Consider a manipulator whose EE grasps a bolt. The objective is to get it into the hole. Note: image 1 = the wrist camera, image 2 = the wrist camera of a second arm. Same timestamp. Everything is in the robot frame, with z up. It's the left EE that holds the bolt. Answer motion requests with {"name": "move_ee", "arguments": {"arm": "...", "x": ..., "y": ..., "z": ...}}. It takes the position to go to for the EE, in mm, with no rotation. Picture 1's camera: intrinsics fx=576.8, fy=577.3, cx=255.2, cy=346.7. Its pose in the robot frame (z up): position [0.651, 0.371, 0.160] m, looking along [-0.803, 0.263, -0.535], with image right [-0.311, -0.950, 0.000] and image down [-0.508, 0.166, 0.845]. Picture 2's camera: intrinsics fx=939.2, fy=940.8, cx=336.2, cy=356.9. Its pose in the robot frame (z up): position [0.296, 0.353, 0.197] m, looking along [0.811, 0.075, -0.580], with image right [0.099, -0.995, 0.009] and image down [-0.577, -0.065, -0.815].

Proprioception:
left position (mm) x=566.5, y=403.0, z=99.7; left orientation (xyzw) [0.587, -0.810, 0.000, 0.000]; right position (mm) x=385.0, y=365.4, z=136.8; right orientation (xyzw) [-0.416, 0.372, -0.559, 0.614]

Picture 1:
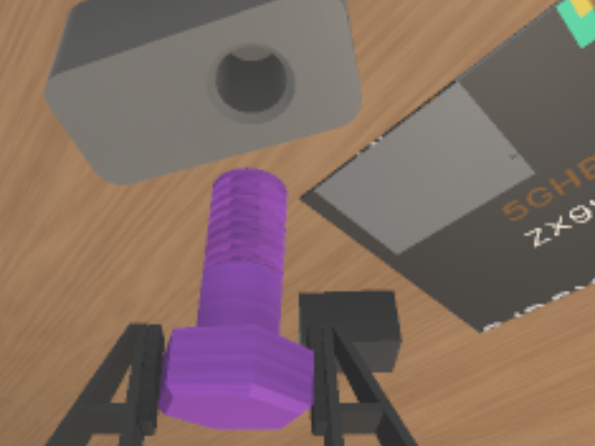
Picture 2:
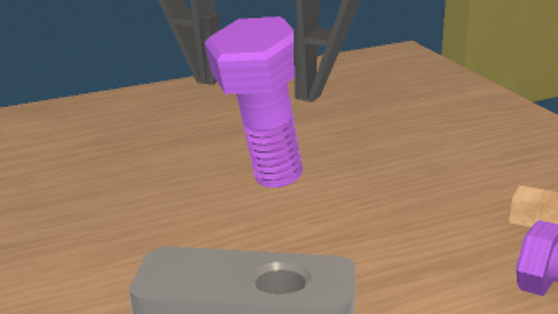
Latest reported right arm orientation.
[-0.416, 0.372, -0.559, 0.614]
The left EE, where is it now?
x=566.5, y=403.0, z=99.7
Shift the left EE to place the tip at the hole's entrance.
{"name": "move_ee", "arguments": {"arm": "left", "x": 565.3, "y": 403.4, "z": 62.2}}
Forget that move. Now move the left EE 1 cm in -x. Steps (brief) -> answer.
Now at x=566.5, y=403.0, z=99.7
Move by x=-10.0, y=0.0, z=0.0
x: 566.5 - 10.0 = 556.5
y: 403.0 + 0.0 = 403.0
z: 99.7 + 0.0 = 99.7
Final answer: {"name": "move_ee", "arguments": {"arm": "left", "x": 556.5, "y": 403.0, "z": 99.7}}
